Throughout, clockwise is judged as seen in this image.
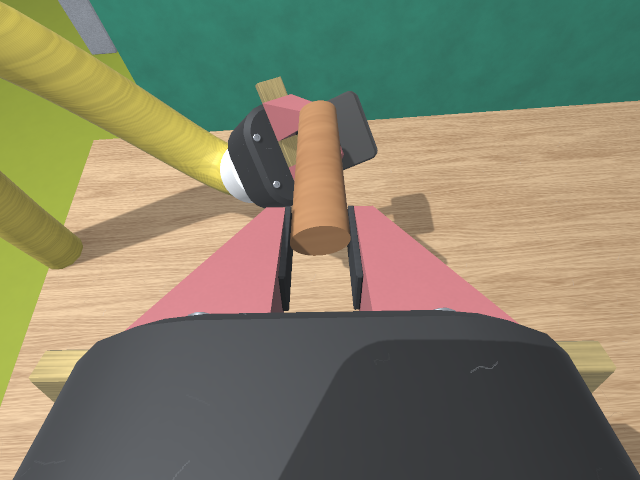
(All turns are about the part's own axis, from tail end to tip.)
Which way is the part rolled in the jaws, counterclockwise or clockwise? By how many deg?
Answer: 10° counterclockwise
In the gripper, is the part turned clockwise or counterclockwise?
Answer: counterclockwise
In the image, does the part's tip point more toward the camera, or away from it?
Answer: away
